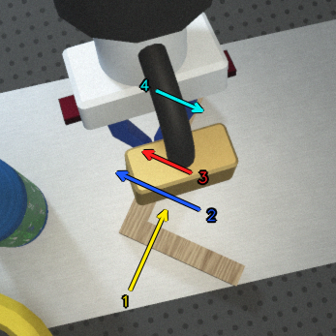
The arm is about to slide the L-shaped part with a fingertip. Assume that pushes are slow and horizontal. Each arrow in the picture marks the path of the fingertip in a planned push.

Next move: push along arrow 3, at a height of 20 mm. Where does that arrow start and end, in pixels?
From [190, 172] to [144, 151]

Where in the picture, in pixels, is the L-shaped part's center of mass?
[173, 195]

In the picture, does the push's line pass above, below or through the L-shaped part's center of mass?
Above it

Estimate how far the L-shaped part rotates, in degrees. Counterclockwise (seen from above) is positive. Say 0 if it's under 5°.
21
